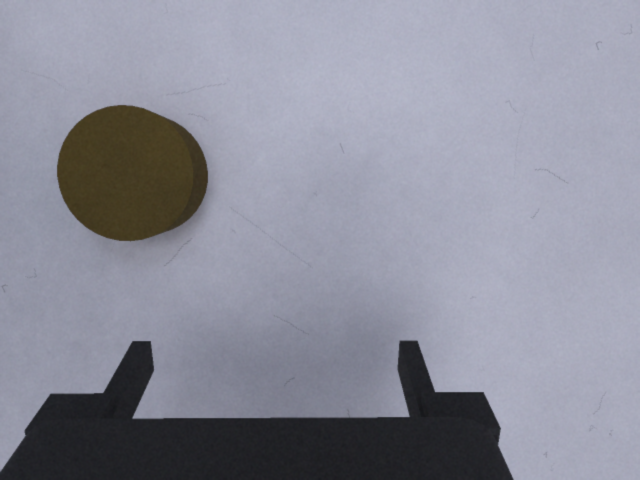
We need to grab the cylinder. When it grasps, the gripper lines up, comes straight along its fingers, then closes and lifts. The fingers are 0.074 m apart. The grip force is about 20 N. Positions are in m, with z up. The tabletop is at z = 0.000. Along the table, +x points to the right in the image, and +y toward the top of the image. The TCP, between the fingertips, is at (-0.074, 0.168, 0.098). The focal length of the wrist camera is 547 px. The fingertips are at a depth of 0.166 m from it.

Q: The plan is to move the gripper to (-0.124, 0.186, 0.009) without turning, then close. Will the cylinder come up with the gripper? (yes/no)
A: no
